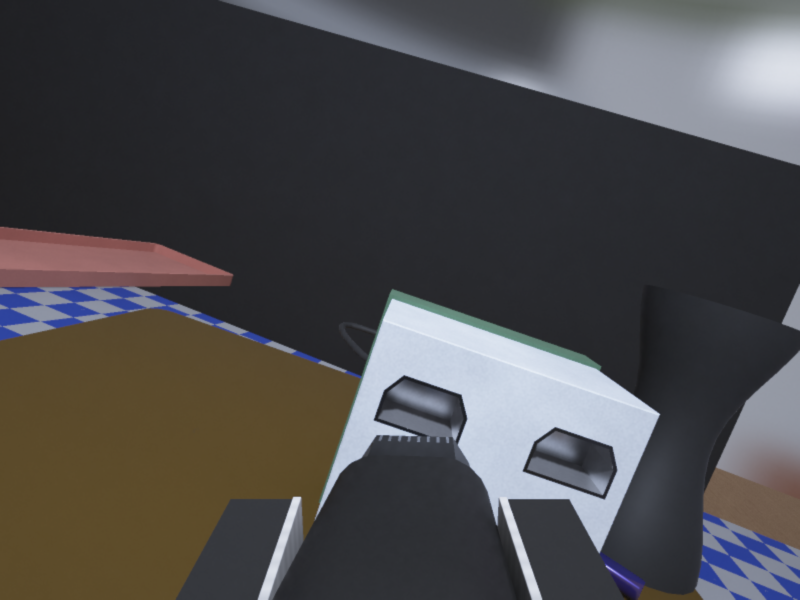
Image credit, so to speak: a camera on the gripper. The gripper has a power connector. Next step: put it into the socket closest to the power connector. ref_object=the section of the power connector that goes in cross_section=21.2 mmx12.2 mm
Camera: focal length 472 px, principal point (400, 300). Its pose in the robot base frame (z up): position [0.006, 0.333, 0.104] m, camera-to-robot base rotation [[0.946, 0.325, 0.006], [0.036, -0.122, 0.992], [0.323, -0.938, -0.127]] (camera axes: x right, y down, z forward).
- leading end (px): (414, 466)
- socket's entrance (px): (423, 409)
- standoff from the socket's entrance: 34.2 mm
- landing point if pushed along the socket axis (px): (415, 406)
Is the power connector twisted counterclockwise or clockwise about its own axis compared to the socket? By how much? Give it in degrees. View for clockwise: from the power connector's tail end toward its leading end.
counterclockwise, 18.8°
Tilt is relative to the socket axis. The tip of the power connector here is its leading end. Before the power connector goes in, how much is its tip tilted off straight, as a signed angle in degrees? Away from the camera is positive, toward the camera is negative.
+6.5°
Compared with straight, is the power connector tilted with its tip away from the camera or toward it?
It's tilted with its tip away from the camera.
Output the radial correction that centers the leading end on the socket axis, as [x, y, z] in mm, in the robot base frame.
[2.5, 0.0, -0.2]
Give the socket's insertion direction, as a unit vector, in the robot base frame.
[0.00, 1.00, 0.00]
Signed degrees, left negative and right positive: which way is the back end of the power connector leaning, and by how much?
-2.1°
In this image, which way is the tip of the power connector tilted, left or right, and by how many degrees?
Right, 2.1 degrees
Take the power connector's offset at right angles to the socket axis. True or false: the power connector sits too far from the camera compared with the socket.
False
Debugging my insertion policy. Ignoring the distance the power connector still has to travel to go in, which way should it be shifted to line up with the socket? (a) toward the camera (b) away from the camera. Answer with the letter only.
b
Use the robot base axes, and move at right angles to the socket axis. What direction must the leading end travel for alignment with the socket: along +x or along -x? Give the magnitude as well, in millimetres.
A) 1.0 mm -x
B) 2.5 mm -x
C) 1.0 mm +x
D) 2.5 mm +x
D
